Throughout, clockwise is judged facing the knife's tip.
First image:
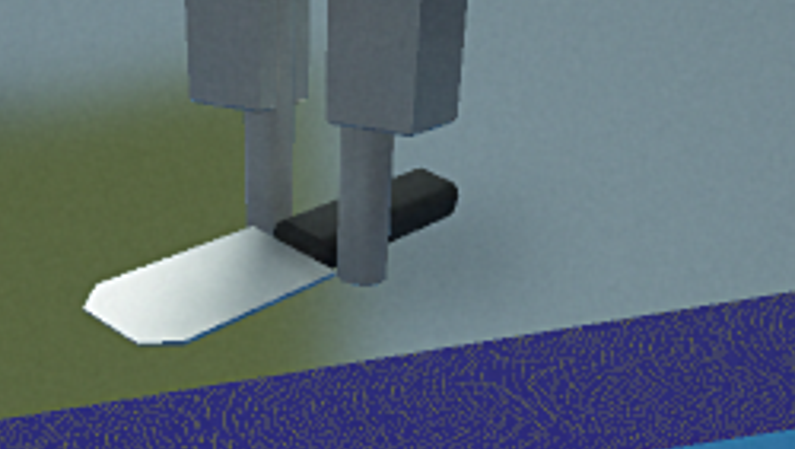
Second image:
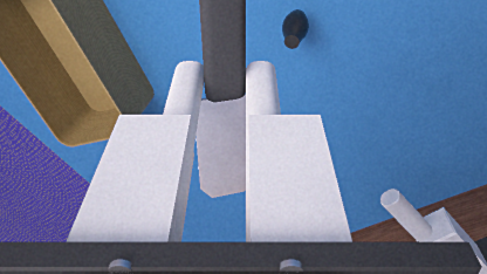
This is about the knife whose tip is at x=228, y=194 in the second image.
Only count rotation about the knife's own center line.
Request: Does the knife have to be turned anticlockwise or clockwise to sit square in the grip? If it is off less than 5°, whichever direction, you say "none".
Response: anticlockwise
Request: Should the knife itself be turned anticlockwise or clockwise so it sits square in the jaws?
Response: anticlockwise
